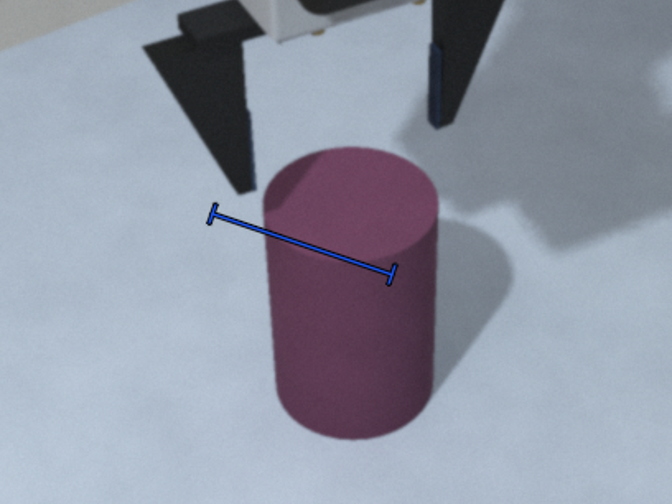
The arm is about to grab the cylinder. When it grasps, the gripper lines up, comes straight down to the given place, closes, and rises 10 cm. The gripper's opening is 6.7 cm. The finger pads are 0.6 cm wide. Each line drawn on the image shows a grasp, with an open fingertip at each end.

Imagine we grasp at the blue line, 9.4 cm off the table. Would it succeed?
No.
